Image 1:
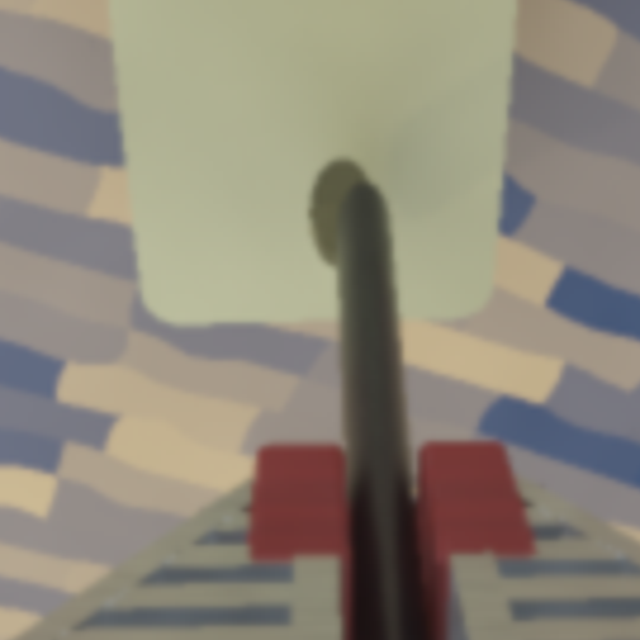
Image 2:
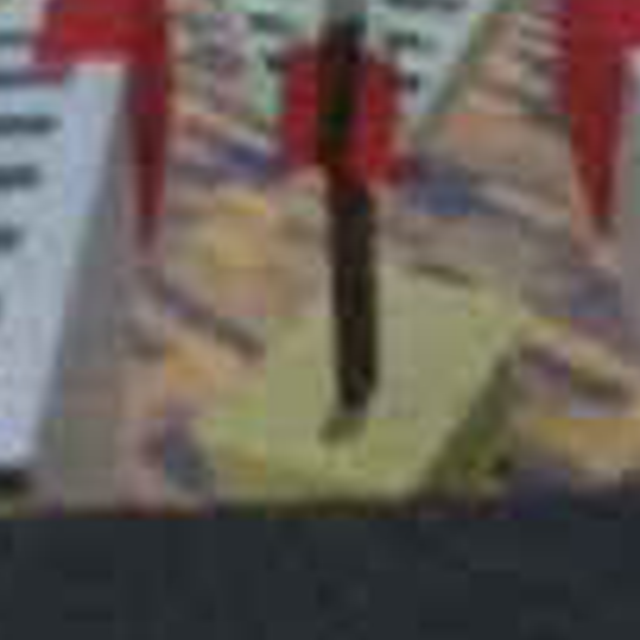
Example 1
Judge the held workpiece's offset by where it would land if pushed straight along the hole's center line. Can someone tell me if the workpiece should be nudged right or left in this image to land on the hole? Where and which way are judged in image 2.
It should be nudged left.
